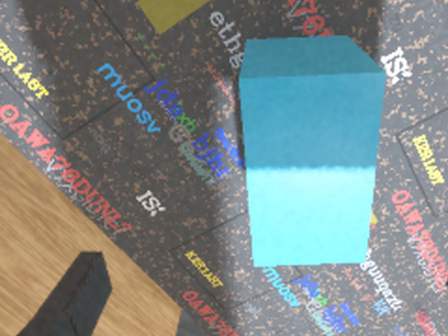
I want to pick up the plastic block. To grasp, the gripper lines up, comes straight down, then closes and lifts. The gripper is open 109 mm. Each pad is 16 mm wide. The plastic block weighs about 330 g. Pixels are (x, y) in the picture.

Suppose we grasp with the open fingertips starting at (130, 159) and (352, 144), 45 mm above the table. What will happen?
A finger hits the plastic block on the way in.
